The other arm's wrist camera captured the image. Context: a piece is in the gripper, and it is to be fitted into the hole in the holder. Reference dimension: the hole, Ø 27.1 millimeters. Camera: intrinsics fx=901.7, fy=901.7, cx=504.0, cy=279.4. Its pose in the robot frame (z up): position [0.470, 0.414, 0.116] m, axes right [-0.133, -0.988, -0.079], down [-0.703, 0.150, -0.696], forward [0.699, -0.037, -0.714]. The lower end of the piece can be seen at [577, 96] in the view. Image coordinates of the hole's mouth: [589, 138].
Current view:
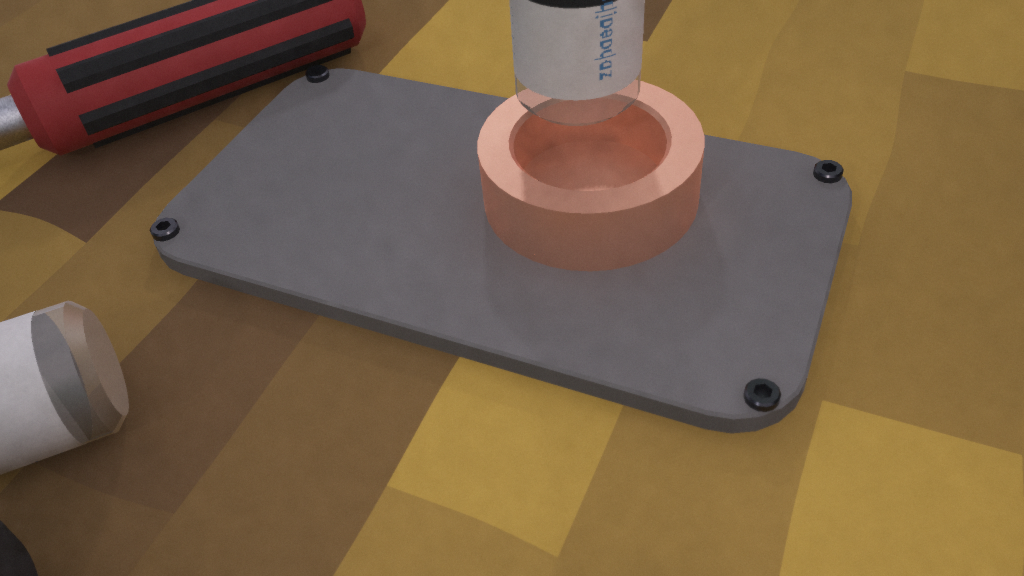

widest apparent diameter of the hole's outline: 154 px
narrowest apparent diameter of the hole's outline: 93 px
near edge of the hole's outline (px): [590, 187]
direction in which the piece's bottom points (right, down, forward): [0.07, 0.70, 0.71]
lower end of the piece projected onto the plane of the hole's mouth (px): [578, 121]

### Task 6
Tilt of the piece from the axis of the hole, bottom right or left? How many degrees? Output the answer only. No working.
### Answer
1° left

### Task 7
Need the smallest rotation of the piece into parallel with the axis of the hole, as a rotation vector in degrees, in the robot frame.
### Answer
[-1, 0, 0]

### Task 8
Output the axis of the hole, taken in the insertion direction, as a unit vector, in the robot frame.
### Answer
[0.00, 0.00, -1.00]

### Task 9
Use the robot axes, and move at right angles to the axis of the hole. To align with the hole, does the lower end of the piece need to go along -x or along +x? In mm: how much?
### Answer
5.4 mm -x

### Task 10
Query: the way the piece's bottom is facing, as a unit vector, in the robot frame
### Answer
[0.00, 0.01, -1.00]

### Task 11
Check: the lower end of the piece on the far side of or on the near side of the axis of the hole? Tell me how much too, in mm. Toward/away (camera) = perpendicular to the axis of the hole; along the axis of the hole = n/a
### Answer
5.2 mm to the far side

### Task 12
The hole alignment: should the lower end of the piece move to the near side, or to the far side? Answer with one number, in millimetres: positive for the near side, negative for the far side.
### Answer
5.2
